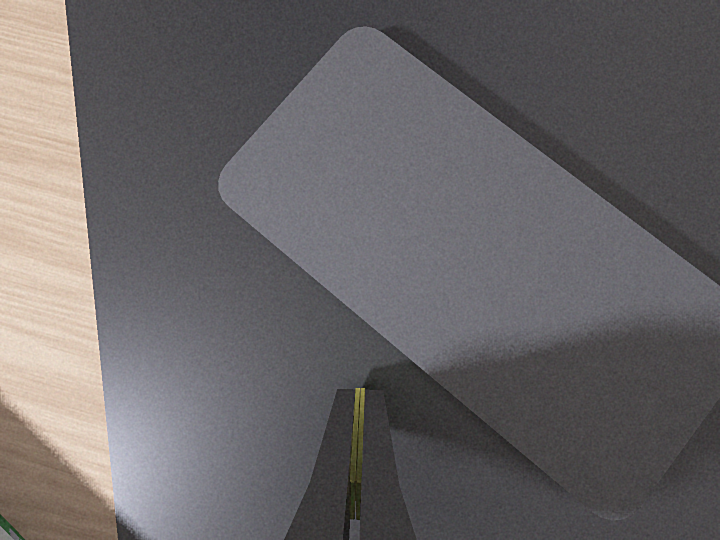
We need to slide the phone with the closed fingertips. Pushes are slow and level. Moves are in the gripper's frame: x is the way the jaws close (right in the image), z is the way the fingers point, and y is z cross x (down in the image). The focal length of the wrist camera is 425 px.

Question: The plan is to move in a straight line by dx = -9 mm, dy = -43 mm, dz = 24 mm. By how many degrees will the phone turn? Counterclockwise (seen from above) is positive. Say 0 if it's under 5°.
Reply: -14
